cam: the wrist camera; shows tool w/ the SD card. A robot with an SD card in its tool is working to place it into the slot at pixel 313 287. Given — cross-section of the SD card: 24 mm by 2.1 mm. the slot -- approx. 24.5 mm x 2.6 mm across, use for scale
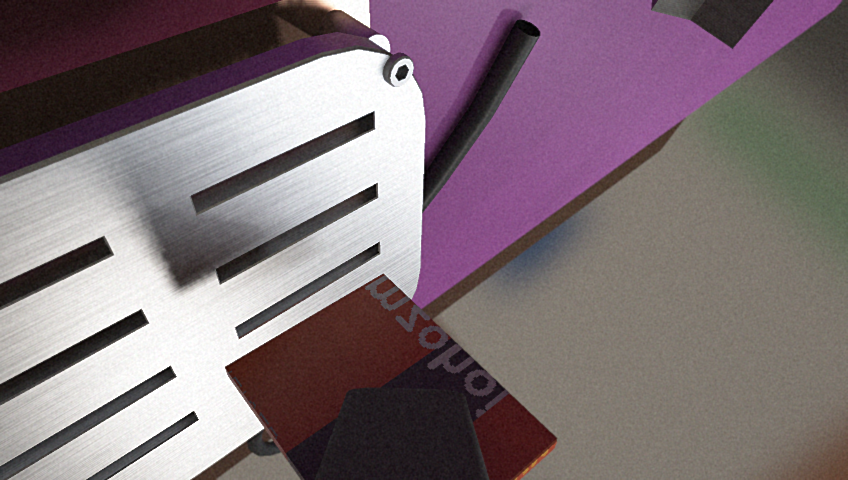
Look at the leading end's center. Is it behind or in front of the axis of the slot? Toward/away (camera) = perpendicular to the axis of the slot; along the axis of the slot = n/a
In front
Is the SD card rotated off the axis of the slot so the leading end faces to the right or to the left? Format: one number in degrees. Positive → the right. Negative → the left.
0
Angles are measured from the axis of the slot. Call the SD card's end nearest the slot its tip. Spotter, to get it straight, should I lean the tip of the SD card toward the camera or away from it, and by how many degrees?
Toward the camera, 2°
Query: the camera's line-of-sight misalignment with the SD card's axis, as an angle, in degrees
55 degrees
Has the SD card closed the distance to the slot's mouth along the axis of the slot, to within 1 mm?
No
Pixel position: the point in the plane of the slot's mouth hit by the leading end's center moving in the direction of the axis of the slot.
[279, 287]
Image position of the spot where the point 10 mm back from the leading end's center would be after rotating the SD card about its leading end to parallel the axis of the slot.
[355, 372]
